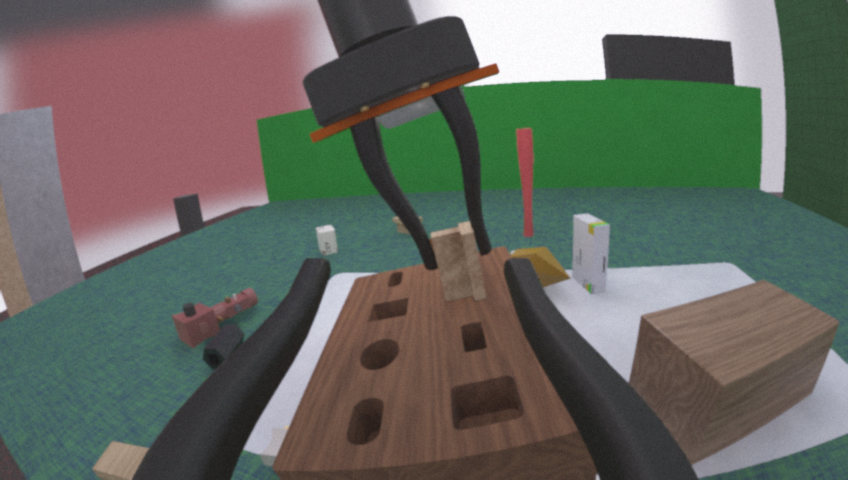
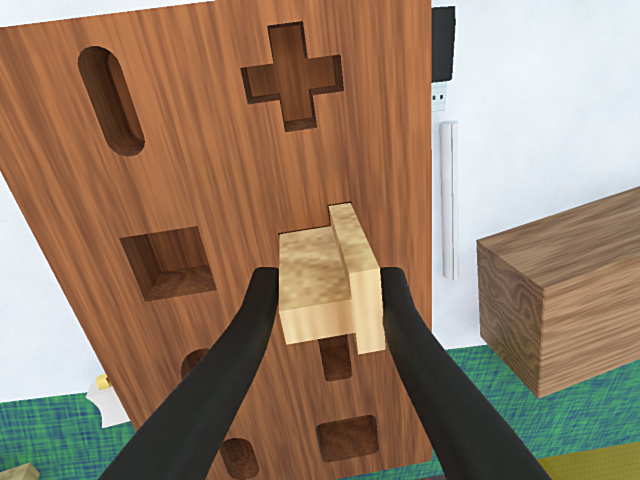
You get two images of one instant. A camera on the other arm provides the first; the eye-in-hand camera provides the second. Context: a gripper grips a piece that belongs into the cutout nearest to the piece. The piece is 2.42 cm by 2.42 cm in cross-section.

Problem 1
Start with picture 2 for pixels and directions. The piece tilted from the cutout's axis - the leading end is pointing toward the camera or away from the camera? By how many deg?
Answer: 0°

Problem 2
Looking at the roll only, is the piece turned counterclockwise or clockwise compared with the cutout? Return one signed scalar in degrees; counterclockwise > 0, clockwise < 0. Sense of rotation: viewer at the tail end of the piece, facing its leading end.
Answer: 0

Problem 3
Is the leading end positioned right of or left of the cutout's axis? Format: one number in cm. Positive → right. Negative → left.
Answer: 0.00

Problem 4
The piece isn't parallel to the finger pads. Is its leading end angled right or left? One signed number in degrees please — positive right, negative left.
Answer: -7
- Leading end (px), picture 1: [464, 293]
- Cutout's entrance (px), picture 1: [464, 294]
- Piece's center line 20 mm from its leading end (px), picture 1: [458, 264]
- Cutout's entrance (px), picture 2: [318, 241]
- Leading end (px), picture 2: [318, 242]
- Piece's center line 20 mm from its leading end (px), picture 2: [324, 272]
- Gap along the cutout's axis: 0.02 cm
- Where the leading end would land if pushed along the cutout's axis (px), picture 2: [318, 241]
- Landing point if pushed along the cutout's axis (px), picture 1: [464, 294]
